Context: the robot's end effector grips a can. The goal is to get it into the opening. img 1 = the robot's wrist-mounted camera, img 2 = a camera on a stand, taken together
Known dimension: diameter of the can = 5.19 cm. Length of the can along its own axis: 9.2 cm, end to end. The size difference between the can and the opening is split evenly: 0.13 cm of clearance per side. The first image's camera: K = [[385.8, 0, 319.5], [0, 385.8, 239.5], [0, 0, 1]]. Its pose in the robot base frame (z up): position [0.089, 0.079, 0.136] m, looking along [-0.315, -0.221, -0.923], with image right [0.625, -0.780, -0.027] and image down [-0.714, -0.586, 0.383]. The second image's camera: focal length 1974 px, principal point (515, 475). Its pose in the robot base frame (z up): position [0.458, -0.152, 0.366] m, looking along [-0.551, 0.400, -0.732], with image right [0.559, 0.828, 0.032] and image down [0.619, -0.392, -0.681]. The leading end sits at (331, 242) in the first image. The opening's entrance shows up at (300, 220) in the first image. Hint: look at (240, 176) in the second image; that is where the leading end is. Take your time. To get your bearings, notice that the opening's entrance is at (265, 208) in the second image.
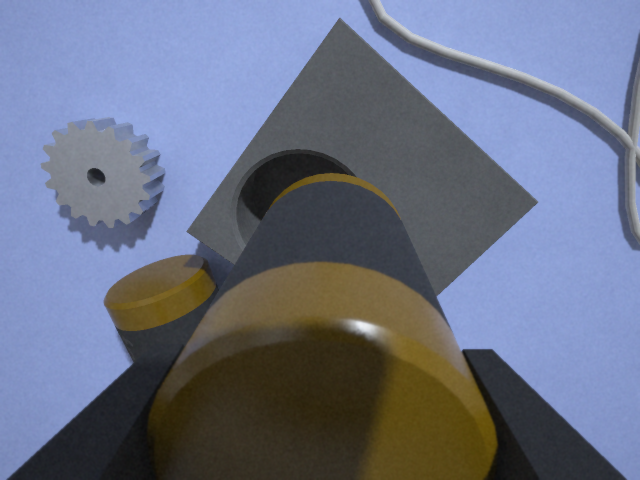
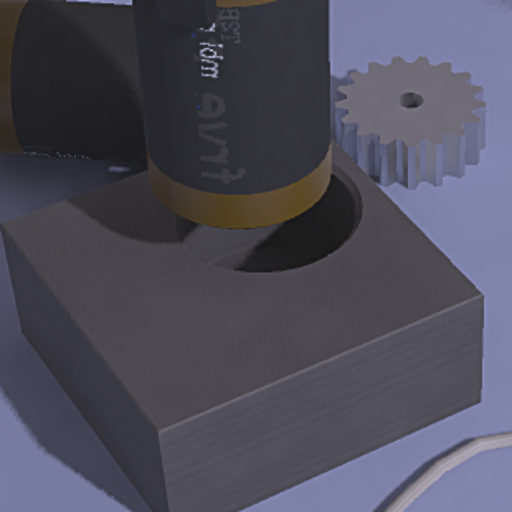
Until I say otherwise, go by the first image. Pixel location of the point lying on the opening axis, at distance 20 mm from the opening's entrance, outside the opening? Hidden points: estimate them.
(296, 238)
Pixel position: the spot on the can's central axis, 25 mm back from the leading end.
(330, 272)
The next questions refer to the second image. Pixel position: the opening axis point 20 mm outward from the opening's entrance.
(261, 154)
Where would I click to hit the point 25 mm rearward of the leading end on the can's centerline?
(236, 105)
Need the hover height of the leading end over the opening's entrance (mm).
21.4
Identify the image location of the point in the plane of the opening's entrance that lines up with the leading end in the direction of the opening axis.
(245, 234)
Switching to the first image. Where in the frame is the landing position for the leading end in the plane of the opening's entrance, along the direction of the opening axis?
(331, 222)
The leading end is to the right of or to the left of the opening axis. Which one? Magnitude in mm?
13.1 mm right
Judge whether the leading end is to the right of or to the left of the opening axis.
right
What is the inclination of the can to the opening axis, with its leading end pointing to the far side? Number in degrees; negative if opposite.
1
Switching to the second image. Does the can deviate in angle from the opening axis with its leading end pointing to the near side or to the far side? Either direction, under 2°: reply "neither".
neither
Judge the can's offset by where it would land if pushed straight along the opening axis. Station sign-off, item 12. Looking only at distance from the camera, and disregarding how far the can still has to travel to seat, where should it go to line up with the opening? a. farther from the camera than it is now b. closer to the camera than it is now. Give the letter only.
a
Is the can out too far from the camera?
No
